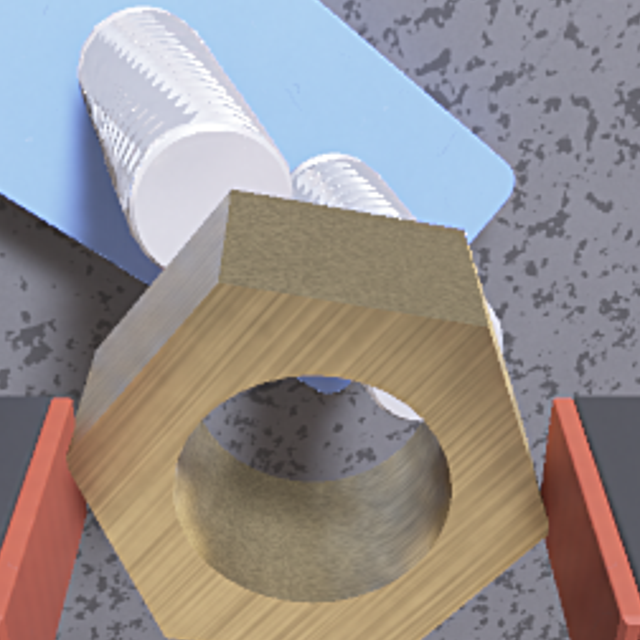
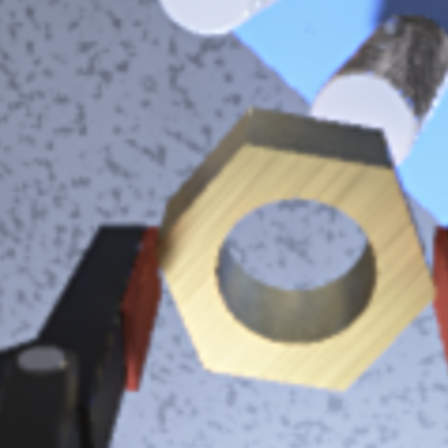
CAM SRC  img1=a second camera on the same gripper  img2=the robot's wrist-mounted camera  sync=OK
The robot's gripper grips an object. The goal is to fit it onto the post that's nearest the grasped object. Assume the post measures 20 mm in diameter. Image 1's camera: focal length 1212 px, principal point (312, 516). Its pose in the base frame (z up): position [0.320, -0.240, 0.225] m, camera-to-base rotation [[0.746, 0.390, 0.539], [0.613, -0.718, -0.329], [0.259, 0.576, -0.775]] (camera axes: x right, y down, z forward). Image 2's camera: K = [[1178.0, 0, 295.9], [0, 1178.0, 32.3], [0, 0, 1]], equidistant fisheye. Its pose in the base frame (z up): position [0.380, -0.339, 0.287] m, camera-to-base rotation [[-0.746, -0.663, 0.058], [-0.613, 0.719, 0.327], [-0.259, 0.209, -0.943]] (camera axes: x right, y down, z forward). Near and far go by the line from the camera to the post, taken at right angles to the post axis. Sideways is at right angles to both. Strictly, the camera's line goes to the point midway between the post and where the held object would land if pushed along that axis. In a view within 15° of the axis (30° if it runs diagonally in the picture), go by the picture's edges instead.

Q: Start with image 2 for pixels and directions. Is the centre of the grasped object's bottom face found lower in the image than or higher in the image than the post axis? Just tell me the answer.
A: lower

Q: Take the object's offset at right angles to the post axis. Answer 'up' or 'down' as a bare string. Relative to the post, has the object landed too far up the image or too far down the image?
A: down

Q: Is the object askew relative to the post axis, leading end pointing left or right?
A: left

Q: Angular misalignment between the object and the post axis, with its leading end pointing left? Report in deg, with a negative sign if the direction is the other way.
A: 15
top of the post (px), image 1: (213, 208)
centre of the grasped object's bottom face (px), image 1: (312, 382)
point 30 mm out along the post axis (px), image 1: (274, 326)
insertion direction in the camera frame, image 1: [-0.26, -0.58, 0.78]
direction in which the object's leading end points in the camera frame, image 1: [0.00, -0.59, 0.81]
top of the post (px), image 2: (361, 125)
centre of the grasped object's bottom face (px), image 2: (296, 223)
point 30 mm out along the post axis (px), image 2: (320, 181)
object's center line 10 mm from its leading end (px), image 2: (296, 252)
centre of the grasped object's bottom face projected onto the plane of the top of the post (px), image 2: (360, 134)
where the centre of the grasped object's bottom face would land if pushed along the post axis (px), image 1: (213, 194)

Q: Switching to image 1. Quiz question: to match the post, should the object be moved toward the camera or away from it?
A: Away from it

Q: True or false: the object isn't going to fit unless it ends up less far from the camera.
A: False
